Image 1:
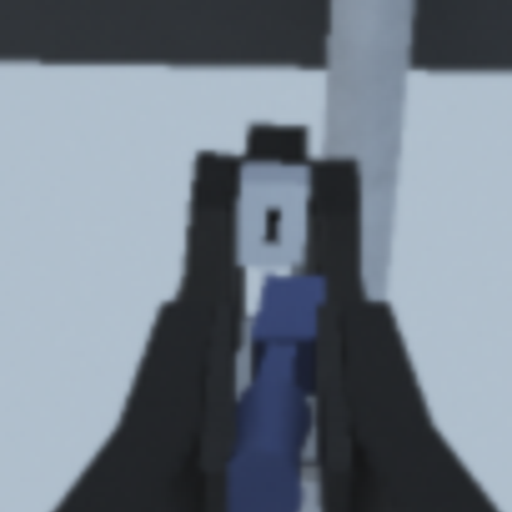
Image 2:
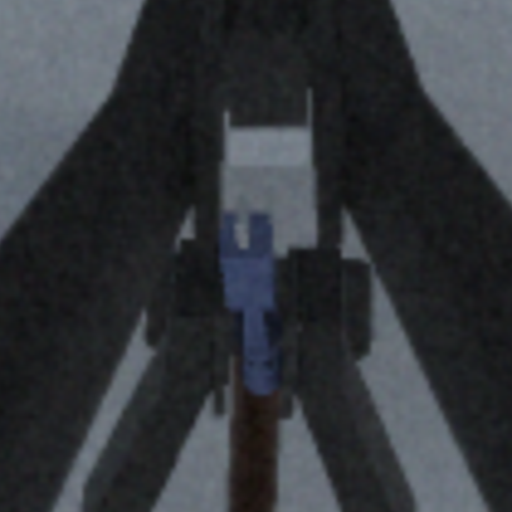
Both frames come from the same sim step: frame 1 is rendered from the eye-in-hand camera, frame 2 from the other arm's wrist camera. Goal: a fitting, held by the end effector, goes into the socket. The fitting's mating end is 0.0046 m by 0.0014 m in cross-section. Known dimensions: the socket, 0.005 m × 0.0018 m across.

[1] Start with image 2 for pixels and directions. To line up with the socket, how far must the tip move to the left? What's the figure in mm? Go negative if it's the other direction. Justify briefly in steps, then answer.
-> Tip at (241, 209), socket at (267, 125)
Gap along the axis ≈ 20.3 mm
Pushed straight in, it lands at (238, 110)
Its miss has a component of 29.2 px to the left
Scale that way ≈ 8.57 px/mm
Offset = 29.2 / 8.57 = 3.4 mm
Answer: -3.4

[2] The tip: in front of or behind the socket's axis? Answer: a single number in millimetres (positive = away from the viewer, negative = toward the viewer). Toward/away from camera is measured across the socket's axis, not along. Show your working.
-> Tip at (241, 209), socket at (267, 125)
Gap along the axis ≈ 20.3 mm
Pushed straight in, it lands at (238, 110)
Its miss has a component of 15.3 px away from the viewer
Scale that way ≈ 6.76 px/mm
Offset = 15.3 / 6.76 = 2.3 mm
Answer: 2.3

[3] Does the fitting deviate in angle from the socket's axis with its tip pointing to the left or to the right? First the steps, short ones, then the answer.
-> Tip at (241, 209)
30 mm back along its center line: (258, 327)
If it were straight, that would be at (245, 326)
The difference has a component of 12.9 px to the right
At about 6.87 px/mm, that's 12.9 / 6.87 = 1.9 mm
Its tail end leans asin(1.9 / 30) = 4° that way, so its tip points to the left
Answer: Left

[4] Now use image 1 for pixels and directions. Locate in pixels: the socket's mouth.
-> (272, 226)

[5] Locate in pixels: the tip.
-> (298, 281)

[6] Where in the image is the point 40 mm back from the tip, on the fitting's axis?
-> (262, 482)

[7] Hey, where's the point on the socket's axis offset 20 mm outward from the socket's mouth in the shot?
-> (266, 295)

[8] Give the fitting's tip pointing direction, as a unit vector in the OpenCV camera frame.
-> [0.08, -0.47, 0.88]

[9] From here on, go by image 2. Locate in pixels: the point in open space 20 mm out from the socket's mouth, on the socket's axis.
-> (268, 222)

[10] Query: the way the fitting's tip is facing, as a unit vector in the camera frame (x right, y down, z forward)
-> [-0.07, -0.70, -0.71]

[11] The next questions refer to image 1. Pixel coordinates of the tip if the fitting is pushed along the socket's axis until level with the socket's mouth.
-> (300, 211)

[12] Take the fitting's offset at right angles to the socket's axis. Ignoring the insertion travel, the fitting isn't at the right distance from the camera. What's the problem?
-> It's too close to the camera.
